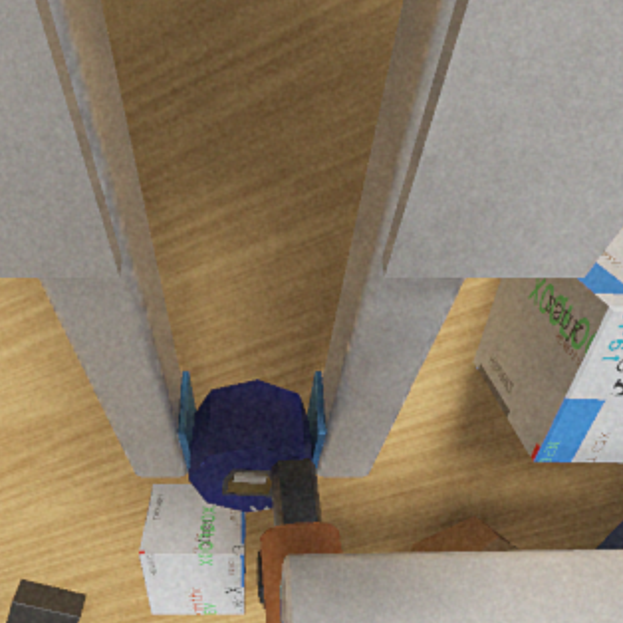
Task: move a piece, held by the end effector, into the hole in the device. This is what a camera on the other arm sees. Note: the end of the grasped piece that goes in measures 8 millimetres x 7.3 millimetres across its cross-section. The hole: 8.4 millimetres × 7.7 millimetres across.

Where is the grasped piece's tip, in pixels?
(292, 467)
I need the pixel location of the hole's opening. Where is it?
(249, 483)
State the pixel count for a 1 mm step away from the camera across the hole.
2.6
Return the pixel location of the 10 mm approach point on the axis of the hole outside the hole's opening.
(250, 529)
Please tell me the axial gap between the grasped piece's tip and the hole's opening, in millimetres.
2.9
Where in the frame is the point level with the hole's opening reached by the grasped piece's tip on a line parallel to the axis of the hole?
(291, 453)
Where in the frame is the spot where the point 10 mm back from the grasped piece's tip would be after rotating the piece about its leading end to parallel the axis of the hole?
(296, 517)
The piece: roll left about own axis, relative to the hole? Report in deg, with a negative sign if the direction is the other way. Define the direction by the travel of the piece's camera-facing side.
7.1
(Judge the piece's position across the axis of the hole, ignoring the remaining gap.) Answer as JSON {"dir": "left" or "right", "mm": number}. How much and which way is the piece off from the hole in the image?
{"dir": "right", "mm": 8.2}
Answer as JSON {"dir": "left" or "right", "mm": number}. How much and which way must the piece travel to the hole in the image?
{"dir": "left", "mm": 8.2}
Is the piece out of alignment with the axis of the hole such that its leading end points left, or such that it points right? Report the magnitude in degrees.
2.3 deg left
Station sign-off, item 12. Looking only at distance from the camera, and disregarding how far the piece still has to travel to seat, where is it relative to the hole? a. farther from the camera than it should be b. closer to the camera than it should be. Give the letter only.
b
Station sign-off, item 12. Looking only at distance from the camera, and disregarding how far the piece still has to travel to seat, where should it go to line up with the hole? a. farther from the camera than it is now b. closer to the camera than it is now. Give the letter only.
a
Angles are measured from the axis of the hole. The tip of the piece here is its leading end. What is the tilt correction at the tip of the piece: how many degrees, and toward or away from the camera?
9.6° away from the camera
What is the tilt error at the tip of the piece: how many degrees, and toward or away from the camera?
9.6° toward the camera
